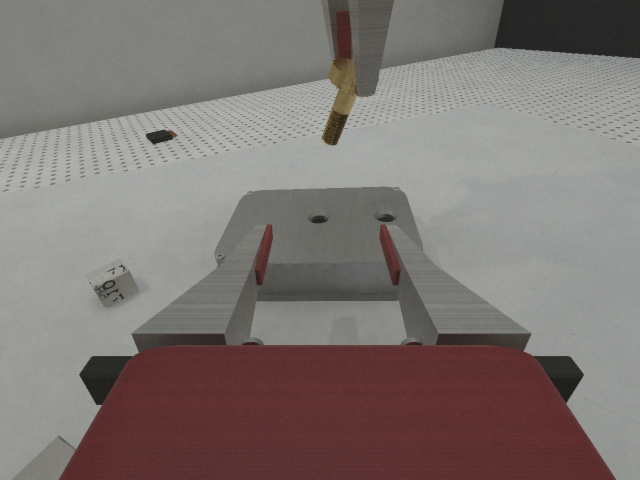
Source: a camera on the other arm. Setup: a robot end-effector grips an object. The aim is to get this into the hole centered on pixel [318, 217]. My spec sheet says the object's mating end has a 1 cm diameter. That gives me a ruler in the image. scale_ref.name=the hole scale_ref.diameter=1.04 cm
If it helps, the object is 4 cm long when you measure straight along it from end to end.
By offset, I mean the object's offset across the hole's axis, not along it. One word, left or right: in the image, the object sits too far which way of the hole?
right
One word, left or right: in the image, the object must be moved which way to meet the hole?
left
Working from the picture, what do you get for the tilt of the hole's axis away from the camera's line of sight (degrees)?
58
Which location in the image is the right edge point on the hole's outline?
[327, 216]
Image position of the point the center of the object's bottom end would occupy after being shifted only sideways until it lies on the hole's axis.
[314, 148]
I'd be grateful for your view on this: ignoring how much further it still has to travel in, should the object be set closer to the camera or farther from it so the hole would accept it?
closer
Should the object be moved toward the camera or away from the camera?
toward the camera
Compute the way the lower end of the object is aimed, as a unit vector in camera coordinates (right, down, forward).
[-0.31, 0.64, 0.71]
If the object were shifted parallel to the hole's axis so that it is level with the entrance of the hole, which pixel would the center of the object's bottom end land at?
[332, 207]
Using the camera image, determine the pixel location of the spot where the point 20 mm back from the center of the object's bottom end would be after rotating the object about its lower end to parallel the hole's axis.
[327, 103]
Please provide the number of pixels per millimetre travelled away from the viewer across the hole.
0.9
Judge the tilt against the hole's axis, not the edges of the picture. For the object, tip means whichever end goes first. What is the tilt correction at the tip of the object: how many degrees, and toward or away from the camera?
13° toward the camera
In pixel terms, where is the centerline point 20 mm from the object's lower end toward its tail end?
[341, 108]
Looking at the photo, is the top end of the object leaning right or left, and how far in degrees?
Right, 21°
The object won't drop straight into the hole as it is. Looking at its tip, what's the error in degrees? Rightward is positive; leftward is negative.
-21°
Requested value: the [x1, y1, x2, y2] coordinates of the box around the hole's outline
[310, 213, 327, 222]
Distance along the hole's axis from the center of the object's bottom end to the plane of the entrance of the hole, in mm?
42.9 mm
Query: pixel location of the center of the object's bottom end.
[329, 140]
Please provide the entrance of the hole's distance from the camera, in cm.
20.7 cm
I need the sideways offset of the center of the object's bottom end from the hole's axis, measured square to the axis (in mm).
14.1
